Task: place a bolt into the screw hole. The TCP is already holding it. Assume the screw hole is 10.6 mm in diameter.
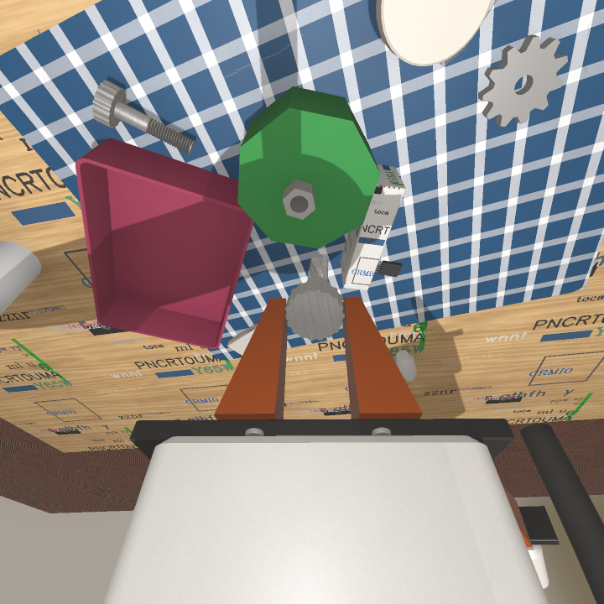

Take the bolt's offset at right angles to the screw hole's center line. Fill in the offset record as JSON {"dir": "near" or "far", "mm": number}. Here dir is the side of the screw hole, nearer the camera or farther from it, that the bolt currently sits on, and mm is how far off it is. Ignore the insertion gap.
{"dir": "far", "mm": 19}
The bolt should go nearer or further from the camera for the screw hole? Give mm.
Nearer, 19 mm.
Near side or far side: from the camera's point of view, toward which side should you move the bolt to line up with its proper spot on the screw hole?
Near side
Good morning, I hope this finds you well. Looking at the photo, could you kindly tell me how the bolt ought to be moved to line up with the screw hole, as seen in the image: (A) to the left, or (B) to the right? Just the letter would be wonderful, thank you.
A
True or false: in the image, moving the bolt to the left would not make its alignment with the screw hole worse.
True
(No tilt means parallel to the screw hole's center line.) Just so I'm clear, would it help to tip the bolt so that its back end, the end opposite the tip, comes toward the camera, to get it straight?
No
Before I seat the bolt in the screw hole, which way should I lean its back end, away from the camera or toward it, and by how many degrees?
Away from the camera, by 14 degrees.
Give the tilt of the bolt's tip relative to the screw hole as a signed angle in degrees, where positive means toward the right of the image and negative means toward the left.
+4°
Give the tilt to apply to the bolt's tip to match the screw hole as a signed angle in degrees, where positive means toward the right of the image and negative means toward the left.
-4°
